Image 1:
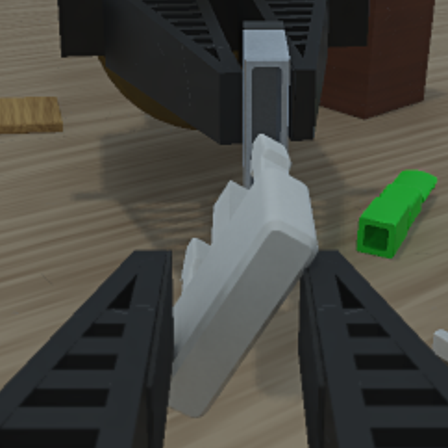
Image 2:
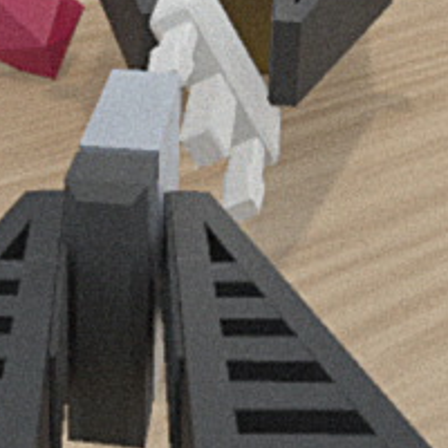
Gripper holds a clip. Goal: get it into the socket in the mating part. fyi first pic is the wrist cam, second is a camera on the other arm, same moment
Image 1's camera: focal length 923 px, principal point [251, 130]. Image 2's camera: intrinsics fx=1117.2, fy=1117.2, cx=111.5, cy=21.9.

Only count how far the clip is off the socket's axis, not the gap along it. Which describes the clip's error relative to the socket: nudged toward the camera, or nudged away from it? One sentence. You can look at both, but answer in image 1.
It's nudged away from the camera.
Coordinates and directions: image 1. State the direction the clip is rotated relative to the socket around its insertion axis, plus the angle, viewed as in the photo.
clockwise, 30°
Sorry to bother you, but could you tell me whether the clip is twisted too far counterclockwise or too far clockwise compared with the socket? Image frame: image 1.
Clockwise
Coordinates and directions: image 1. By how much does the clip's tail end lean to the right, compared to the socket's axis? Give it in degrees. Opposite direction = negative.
0
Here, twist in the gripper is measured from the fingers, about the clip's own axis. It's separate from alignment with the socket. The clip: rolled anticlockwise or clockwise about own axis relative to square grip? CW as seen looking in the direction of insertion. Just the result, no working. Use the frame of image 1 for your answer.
Clockwise
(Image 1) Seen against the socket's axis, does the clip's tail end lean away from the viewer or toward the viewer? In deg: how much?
0 deg
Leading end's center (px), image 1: [235, 199]
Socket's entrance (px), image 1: [266, 138]
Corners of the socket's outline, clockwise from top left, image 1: [252, 66], [282, 66], [279, 206], [250, 206]
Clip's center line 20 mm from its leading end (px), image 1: [234, 250]
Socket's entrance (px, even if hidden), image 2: [145, 185]
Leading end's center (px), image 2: [203, 148]
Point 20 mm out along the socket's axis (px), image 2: [162, 125]
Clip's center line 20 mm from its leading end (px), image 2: [213, 98]
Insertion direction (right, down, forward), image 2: [-0.16, 0.32, -0.93]
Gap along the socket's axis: 20.9 mm
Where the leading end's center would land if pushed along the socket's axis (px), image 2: [190, 214]
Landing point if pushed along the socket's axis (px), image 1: [235, 156]
